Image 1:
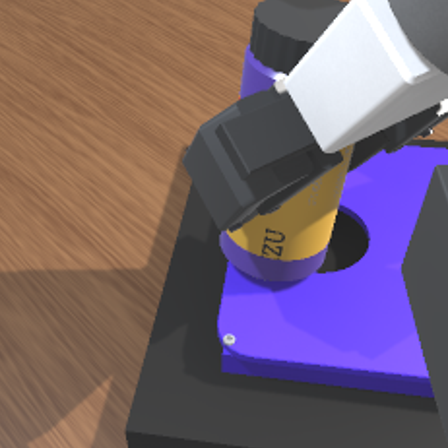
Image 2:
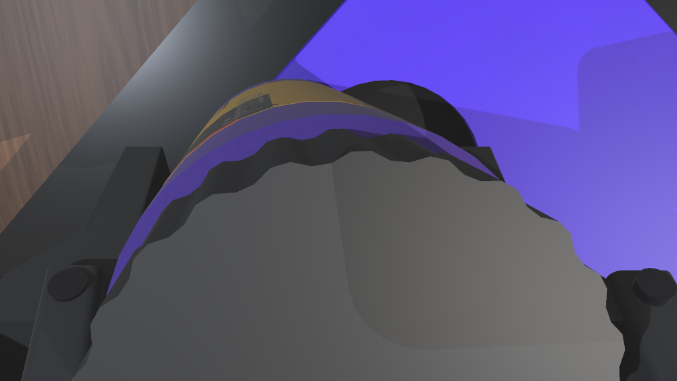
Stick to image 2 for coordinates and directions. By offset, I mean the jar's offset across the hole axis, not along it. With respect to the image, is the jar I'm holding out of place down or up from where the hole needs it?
up
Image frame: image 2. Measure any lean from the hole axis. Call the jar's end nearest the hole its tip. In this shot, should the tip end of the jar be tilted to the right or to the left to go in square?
It should be tilted to the right.
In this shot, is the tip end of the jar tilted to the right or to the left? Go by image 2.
It's tilted to the left.
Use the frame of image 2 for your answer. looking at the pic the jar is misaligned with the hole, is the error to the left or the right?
to the left
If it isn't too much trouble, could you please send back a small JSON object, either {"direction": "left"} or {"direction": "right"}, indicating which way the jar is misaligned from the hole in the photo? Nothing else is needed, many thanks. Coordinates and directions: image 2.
{"direction": "left"}
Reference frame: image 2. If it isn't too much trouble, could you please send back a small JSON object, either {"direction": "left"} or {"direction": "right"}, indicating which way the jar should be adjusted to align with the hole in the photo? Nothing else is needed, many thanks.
{"direction": "right"}
